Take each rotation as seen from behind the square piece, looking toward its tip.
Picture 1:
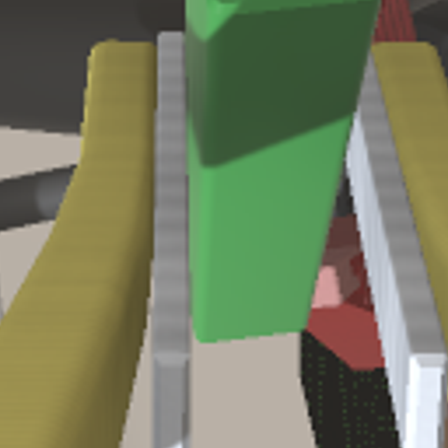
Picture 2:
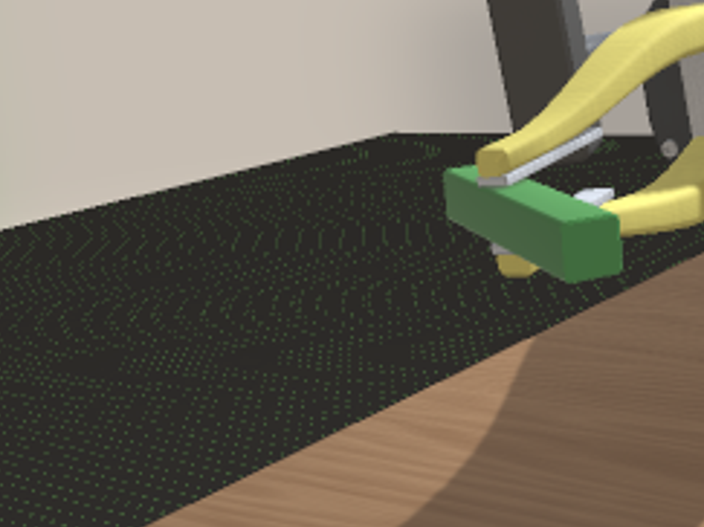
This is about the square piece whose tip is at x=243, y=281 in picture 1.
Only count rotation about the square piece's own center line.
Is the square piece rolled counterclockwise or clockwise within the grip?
counterclockwise
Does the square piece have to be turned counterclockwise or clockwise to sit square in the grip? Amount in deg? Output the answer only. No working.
clockwise, 7°
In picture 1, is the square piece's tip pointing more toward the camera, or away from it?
away
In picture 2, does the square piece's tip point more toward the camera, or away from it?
toward
